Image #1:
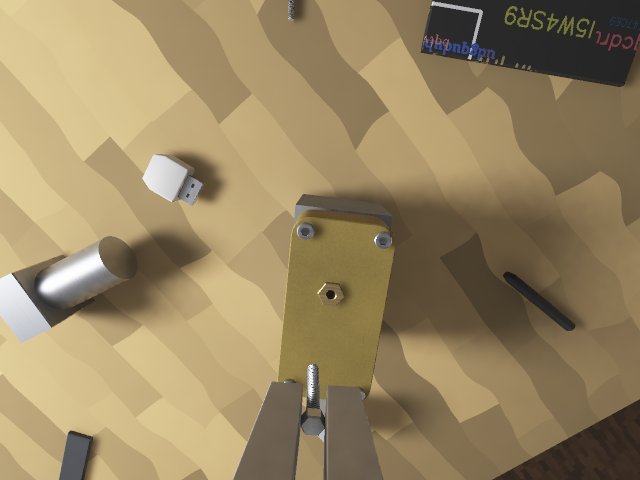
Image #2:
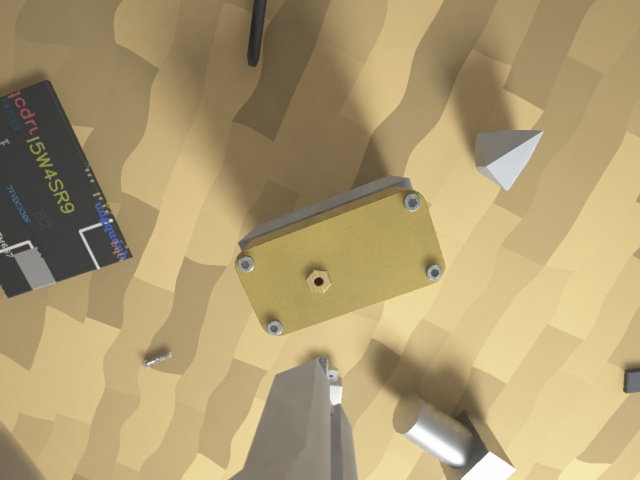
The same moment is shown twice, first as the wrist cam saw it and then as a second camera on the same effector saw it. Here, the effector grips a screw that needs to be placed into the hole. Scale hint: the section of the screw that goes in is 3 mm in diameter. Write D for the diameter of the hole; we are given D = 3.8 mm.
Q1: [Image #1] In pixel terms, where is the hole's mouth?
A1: (330, 295)

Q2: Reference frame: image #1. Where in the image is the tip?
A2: (313, 368)

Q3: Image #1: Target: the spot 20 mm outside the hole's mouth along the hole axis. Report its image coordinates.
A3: (331, 319)

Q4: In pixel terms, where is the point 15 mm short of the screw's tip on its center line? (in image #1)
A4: (313, 412)

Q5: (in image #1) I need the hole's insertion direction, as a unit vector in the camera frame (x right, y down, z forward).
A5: [0.03, -0.24, 0.97]

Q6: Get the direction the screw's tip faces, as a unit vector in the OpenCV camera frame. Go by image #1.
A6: [-0.02, -0.24, 0.97]

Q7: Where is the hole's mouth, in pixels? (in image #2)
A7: (318, 281)

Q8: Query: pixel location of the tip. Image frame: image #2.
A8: (322, 361)

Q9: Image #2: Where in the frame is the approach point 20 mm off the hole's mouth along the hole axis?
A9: (317, 302)

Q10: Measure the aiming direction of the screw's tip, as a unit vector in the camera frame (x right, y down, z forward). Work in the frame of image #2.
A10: [0.03, -0.18, 0.98]

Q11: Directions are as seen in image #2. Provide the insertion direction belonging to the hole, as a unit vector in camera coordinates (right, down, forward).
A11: [0.01, -0.22, 0.97]

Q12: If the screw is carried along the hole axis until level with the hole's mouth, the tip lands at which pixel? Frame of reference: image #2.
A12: (323, 292)

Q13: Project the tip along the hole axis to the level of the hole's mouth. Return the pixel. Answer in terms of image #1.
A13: (318, 294)

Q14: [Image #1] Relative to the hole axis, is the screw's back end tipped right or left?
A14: Right

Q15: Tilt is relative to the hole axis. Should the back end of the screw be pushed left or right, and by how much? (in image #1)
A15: Left, 2.5°
